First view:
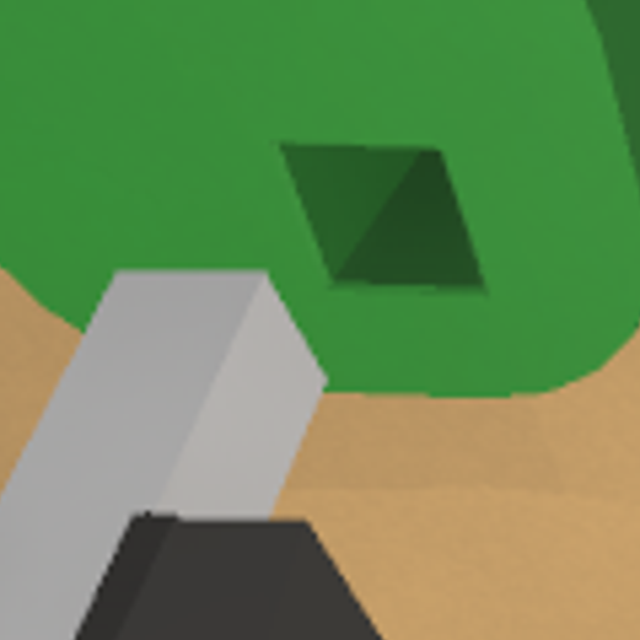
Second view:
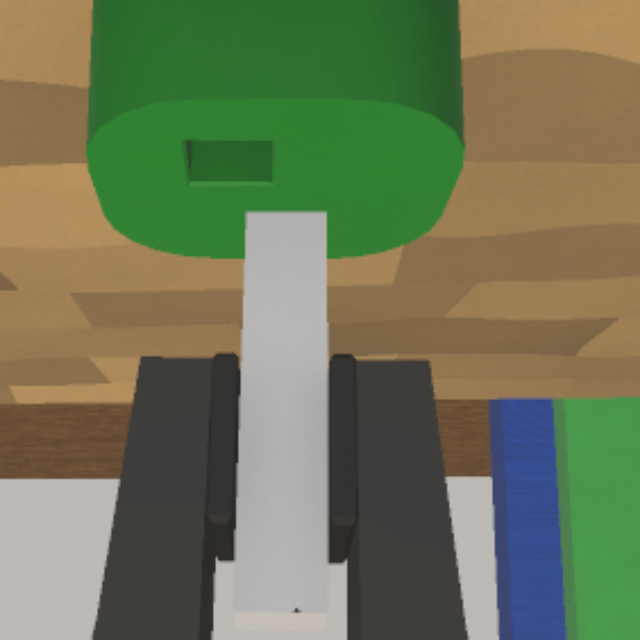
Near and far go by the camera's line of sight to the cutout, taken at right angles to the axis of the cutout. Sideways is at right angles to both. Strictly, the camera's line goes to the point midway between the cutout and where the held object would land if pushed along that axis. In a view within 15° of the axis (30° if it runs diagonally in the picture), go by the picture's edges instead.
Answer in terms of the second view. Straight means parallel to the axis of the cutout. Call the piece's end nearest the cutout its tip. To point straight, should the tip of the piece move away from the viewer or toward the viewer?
toward
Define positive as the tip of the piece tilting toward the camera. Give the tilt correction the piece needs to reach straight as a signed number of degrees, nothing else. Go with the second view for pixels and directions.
10
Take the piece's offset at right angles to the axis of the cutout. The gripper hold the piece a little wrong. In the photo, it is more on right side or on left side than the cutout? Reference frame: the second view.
Right side
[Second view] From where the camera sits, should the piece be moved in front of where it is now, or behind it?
behind
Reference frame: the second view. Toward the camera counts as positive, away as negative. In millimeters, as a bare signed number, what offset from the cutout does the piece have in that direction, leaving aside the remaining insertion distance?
1.3
